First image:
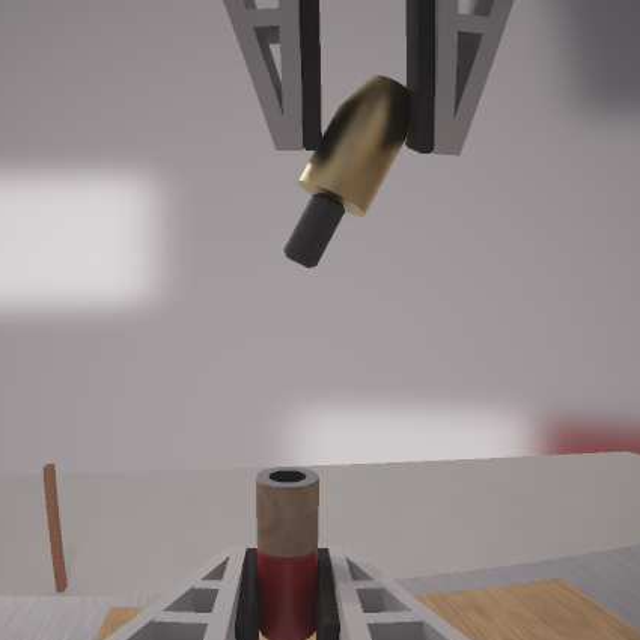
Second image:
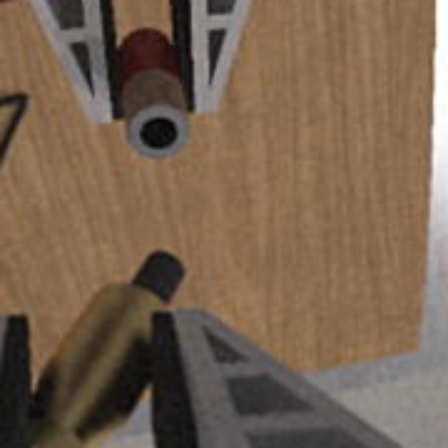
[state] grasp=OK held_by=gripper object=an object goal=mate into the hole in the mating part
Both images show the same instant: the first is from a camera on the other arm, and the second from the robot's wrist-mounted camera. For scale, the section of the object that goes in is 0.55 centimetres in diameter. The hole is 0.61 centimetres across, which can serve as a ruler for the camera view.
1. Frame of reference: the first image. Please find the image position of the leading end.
[297, 262]
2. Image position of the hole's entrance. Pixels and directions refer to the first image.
[287, 476]
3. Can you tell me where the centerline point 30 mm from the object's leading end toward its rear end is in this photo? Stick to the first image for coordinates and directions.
[387, 96]
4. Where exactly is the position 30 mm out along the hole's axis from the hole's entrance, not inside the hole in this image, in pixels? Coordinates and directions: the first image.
[287, 287]
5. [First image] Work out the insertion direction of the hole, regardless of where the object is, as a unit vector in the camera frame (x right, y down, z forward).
[0.00, 0.96, 0.28]
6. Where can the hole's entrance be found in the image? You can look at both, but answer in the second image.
[158, 133]
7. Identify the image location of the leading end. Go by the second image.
[167, 263]
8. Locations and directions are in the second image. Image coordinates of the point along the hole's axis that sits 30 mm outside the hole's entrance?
[177, 249]
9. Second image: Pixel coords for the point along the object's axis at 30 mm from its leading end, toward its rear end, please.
[61, 431]
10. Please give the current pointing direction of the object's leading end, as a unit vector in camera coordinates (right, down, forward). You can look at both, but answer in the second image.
[0.43, -0.52, 0.73]
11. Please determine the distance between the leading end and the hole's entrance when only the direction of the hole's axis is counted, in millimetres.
34 mm
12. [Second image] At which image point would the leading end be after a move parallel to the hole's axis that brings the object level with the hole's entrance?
[149, 130]
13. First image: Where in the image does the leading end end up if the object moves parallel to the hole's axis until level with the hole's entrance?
[296, 478]
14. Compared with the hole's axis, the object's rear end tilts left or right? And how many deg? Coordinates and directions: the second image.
Left, 26.8°
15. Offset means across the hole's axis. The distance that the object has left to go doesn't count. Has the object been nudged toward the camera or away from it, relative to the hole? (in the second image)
Toward it
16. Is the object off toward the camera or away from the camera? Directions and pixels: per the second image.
toward the camera
